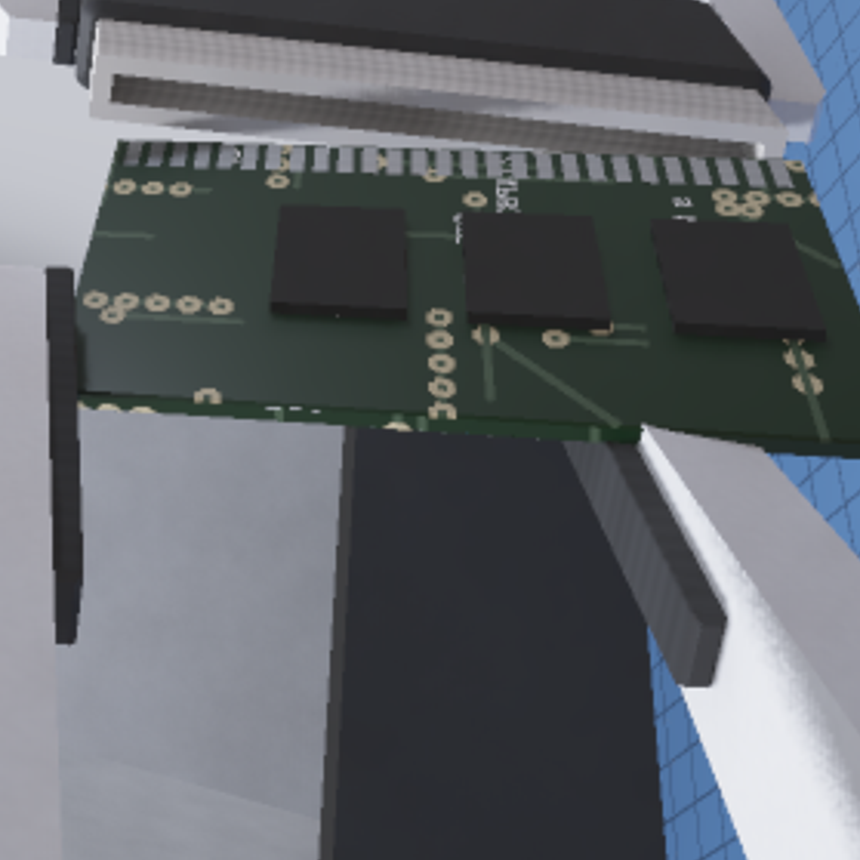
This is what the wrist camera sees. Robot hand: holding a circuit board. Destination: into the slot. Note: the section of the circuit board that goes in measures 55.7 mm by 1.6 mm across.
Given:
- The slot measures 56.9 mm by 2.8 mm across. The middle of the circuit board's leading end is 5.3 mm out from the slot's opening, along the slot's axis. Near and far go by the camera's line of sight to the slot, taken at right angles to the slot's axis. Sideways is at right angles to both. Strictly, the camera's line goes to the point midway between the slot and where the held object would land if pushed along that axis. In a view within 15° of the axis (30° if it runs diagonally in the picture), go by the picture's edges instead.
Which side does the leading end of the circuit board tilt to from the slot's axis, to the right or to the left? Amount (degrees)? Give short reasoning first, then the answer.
Leading end at (445, 155)
30 mm back along its center line: (457, 415)
If it were straight, that would be at (528, 388)
The difference has a component of 76.3 px to the left
At about 15.14 px/mm, that's 76.3 / 15.14 = 5.0 mm
Its back end leans asin(5.0 / 30) = 10° that way, so its leading end points to the right
Answer: Right, 10°
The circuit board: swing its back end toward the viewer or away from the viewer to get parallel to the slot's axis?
Toward
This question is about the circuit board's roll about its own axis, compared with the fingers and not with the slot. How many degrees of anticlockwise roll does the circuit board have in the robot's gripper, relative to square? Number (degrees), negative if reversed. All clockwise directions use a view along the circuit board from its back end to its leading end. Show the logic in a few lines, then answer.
Across its leading end, its midline runs from (128, 146) to (790, 166)
Square in the fingers, that would run from (129, 95) to (779, 219)
So it's rolled about 11° anticlockwise
Answer: +11
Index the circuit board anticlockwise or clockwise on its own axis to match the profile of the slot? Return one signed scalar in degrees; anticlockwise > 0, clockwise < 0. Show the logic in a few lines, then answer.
Across its leading end, its midline runs from (128, 146) to (790, 166)
Matched to the slot, that would run from (128, 98) to (780, 217)
So it's rolled about 10° anticlockwise
Answer: -10
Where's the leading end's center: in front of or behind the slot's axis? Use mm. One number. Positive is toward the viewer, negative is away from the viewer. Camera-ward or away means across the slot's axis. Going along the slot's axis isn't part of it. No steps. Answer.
-0.1
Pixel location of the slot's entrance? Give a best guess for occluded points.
(435, 123)
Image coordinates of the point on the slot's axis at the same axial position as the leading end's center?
(447, 154)
